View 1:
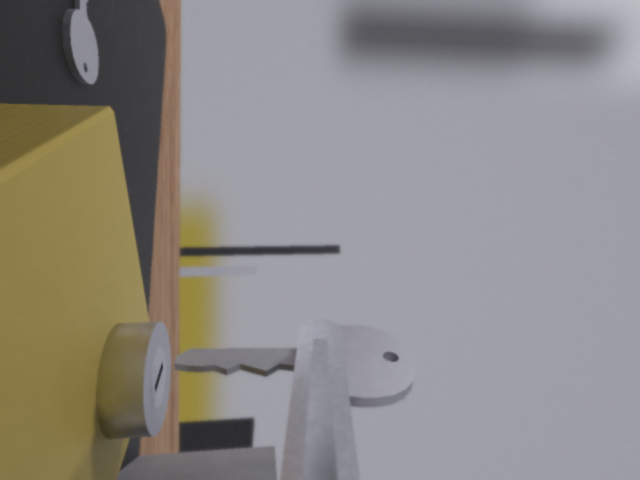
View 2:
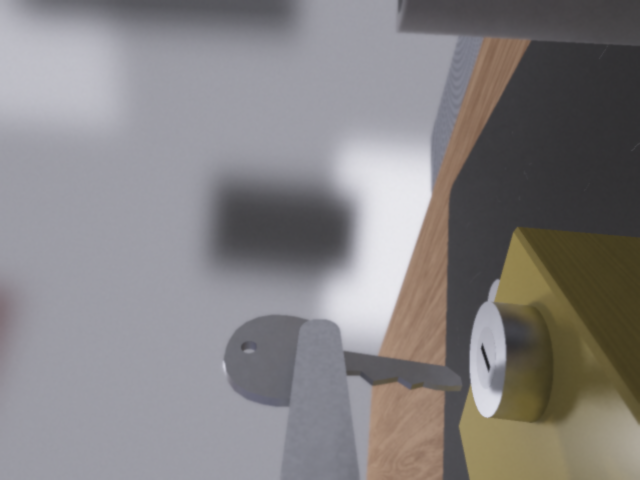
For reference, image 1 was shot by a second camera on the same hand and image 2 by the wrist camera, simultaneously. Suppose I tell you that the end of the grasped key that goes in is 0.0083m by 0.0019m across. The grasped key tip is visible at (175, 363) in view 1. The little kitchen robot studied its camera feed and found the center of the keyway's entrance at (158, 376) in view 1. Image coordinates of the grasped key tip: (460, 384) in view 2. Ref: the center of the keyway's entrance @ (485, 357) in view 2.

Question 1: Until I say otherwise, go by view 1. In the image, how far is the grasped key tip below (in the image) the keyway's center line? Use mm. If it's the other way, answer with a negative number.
-3.0
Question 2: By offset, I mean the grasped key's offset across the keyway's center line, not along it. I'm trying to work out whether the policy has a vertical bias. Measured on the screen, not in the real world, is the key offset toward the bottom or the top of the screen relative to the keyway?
Top
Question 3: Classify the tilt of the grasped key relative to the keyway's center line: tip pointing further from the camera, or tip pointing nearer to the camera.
Nearer
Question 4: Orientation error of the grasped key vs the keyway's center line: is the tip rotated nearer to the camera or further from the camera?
Nearer
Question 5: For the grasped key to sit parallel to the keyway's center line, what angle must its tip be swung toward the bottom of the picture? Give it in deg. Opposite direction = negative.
2
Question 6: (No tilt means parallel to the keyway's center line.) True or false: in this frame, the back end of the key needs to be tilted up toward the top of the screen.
True
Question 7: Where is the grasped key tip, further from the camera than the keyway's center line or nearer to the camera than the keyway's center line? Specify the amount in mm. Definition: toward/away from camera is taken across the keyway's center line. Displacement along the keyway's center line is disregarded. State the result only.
Nearer, 6.6 mm
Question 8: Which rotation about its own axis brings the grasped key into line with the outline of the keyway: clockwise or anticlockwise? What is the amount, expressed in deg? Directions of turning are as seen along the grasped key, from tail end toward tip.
Anticlockwise, 3 degrees
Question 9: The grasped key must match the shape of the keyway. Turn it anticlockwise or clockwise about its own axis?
Anticlockwise
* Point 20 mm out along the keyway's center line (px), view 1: (242, 372)
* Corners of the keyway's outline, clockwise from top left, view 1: (161, 361), (162, 367), (155, 393), (154, 386)
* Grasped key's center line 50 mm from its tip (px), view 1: (383, 361)
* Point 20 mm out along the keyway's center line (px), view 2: (400, 347)
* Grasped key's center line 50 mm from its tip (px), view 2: (256, 352)
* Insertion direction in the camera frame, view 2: [0.99, 0.09, -0.08]
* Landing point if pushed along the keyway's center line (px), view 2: (481, 386)
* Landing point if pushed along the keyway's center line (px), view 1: (152, 364)
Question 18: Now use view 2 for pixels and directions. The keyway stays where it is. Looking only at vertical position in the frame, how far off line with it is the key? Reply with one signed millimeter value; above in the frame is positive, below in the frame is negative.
-6.8 mm
